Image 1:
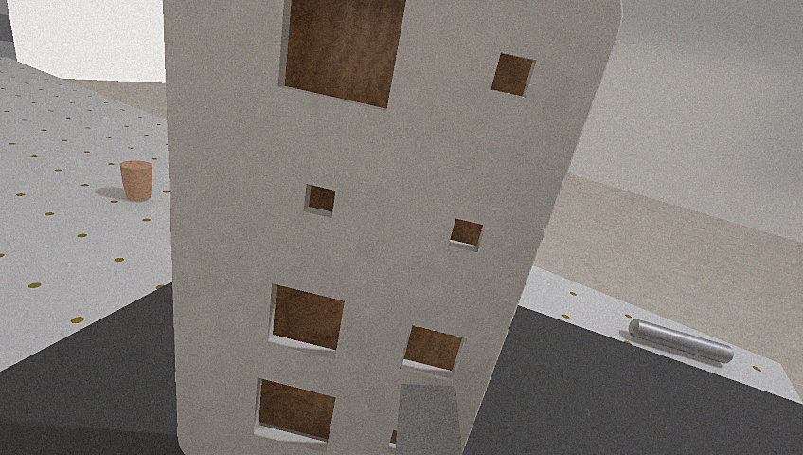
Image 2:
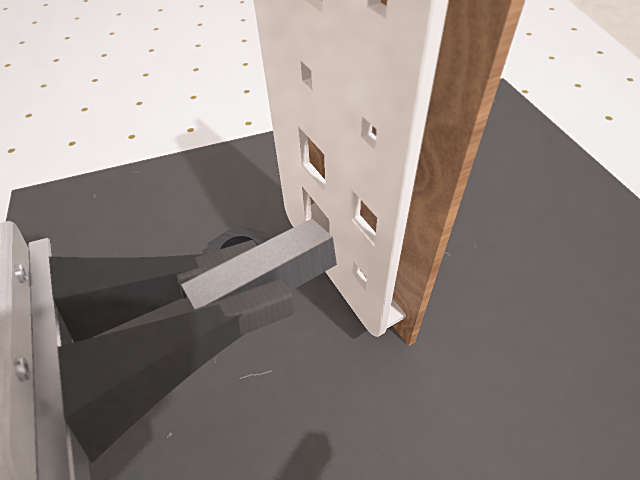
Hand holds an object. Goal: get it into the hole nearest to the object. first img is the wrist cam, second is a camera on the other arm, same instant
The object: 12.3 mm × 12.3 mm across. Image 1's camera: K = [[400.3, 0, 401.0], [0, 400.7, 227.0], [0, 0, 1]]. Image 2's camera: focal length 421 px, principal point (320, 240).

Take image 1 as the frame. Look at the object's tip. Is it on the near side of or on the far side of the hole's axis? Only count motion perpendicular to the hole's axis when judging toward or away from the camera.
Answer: far side
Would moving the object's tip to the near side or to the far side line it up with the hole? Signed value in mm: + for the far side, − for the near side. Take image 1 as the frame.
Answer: -2.2
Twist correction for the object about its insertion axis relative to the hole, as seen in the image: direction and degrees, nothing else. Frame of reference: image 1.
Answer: clockwise 11.5°
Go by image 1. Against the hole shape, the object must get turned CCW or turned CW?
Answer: CW
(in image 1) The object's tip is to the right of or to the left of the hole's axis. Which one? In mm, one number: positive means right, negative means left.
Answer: -0.2
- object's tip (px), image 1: (427, 406)
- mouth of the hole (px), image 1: (432, 354)
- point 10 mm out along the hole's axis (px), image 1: (430, 382)
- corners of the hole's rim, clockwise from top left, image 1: (412, 326), (465, 339), (451, 380), (401, 368)
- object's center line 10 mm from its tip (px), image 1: (427, 444)
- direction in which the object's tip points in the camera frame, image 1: [0.05, -0.37, 0.93]
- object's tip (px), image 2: (324, 241)
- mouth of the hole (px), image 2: (363, 218)
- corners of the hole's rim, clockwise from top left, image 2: (352, 191), (376, 217), (373, 244), (351, 218)
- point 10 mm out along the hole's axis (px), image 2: (337, 230)
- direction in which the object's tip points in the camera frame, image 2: [0.83, -0.44, 0.34]
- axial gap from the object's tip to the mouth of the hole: 15.2 mm
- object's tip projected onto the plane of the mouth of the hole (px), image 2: (363, 223)
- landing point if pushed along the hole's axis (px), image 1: (431, 360)
